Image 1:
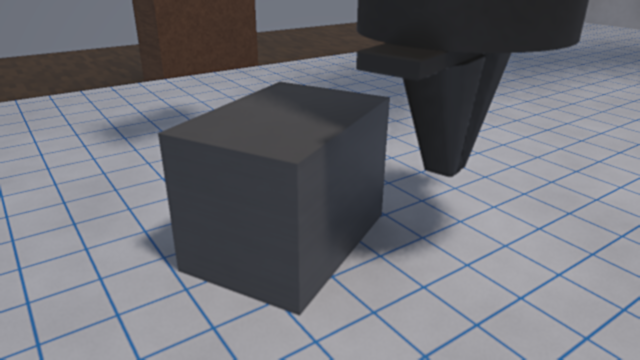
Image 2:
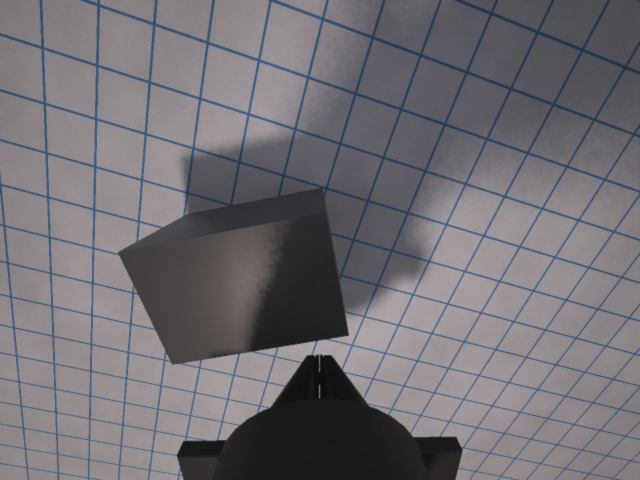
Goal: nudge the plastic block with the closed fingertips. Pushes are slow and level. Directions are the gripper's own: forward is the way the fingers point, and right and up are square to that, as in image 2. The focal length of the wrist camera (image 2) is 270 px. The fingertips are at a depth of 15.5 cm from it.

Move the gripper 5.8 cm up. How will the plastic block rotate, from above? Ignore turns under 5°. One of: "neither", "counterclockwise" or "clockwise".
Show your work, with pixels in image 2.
The push goes from (319, 362) to (318, 272).
In image 2, it goes mostly up.
The center of mass is at (256, 265). Projected to the push's height, it's at (252, 274).
The push's line passes right of the center of mass.
Pushing up, right of the center of mass, turns it counterclockwise.
Answer: counterclockwise

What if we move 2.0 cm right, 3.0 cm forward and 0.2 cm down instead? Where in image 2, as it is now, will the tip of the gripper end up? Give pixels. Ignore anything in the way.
(348, 330)

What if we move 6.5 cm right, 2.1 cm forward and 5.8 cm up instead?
(430, 253)

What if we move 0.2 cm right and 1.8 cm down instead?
(322, 386)

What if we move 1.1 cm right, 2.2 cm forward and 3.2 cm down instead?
(335, 374)

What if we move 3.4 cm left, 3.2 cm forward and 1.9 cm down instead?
(270, 349)
